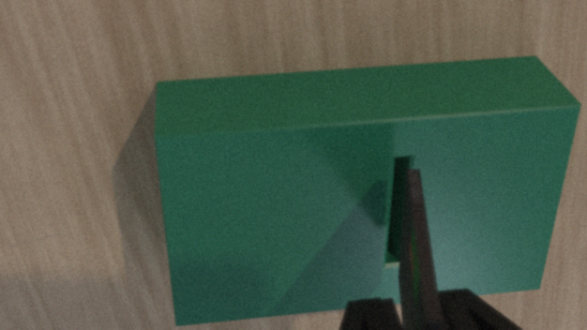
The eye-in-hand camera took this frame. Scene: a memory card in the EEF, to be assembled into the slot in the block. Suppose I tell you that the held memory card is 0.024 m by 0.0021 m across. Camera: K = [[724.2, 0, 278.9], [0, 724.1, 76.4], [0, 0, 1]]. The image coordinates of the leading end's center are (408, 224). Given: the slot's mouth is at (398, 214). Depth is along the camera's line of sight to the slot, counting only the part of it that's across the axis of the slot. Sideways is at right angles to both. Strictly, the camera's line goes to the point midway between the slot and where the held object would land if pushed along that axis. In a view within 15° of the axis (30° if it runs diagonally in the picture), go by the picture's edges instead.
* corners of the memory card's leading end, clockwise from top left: (406, 168), (419, 168), (409, 276), (398, 275)
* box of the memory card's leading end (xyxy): [398, 168, 419, 276]
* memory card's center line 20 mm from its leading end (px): (418, 315)
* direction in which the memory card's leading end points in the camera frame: [0.08, -0.49, 0.87]
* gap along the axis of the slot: 6 mm
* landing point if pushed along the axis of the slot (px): (398, 202)
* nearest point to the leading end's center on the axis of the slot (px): (407, 237)
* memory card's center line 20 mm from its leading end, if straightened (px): (445, 313)
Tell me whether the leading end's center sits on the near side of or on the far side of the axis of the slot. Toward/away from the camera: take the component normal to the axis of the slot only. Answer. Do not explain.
near side
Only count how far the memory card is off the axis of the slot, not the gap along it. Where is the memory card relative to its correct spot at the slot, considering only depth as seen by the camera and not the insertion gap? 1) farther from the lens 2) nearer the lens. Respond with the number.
2
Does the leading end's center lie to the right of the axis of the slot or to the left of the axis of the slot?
right
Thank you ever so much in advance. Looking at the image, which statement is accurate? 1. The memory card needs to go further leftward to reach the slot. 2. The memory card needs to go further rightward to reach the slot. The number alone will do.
1
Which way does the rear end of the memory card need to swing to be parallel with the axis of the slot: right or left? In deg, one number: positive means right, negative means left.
11
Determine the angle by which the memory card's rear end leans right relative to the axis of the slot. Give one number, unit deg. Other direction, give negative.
-11
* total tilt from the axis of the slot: 12°
